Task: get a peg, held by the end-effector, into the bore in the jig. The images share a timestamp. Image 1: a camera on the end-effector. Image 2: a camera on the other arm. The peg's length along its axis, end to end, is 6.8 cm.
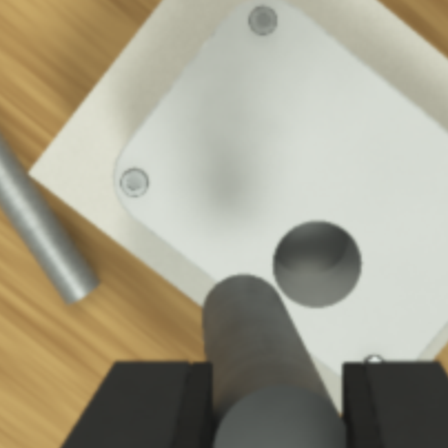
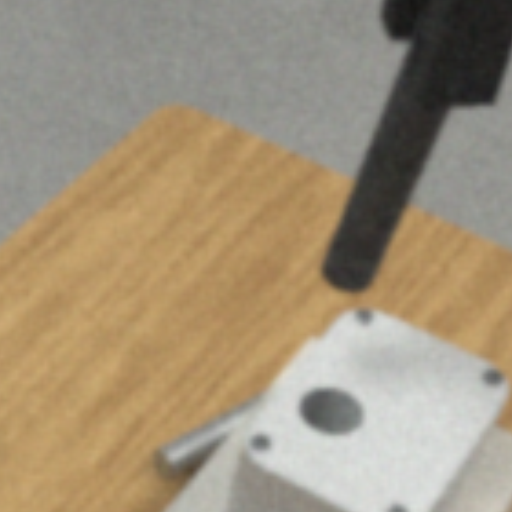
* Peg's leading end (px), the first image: (243, 315)
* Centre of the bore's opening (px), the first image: (317, 264)
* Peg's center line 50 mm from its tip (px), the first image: (267, 402)
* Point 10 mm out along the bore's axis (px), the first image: (320, 277)
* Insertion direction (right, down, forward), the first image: [-0.03, -0.18, 0.98]
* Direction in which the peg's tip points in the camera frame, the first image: [-0.08, -0.10, 0.99]
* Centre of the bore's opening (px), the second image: (331, 410)
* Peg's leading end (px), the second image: (347, 273)
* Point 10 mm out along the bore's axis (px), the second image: (340, 382)
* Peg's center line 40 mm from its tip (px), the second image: (406, 134)
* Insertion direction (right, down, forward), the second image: [-0.04, 0.61, 0.79]
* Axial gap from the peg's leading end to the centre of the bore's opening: 32.1 mm
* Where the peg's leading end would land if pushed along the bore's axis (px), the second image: (318, 372)
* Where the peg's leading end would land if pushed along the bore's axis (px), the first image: (243, 268)
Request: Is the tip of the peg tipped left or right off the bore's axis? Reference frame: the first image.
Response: Left
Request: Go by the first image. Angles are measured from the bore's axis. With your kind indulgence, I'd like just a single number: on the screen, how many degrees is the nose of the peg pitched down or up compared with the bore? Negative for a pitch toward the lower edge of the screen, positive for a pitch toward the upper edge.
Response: -4°
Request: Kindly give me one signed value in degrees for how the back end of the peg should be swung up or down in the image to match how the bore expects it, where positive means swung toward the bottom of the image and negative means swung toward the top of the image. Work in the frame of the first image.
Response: +4°
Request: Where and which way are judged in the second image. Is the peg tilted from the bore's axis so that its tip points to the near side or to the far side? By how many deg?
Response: Far side, 1°
